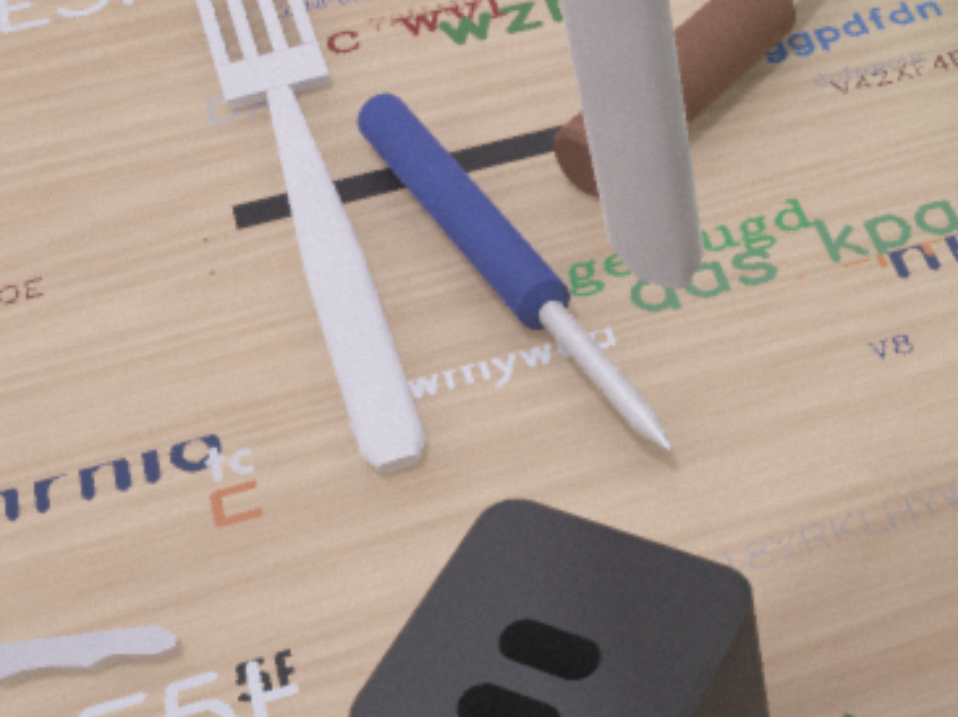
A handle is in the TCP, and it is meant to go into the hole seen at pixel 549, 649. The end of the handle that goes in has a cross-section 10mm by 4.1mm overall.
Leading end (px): x=661, y=276
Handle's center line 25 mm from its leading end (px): x=624, y=58
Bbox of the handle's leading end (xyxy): [633, 263, 689, 289]
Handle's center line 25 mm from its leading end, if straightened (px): x=624, y=58
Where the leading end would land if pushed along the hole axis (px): x=685, y=414
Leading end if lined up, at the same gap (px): x=505, y=525
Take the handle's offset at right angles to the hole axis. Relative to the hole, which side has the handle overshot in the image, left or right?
Right
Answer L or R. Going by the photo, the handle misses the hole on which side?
R
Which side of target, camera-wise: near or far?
Far.
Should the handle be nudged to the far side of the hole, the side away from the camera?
No
